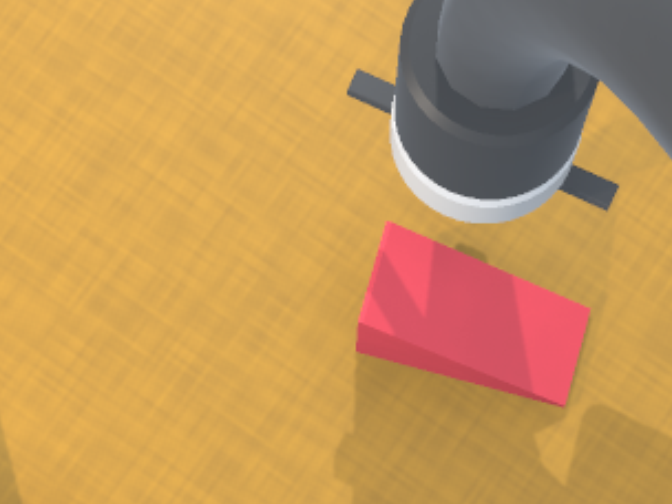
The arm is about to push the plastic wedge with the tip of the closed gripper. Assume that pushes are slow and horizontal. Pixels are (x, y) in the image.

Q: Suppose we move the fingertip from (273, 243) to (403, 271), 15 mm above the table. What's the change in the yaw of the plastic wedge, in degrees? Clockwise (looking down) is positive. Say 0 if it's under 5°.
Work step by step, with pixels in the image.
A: In the image, it goes mostly right.
The center of mass is at (444, 312).
The push's line passes above the center of mass.
Pushing right, above the center of mass, turns it clockwise.
Answer: 14
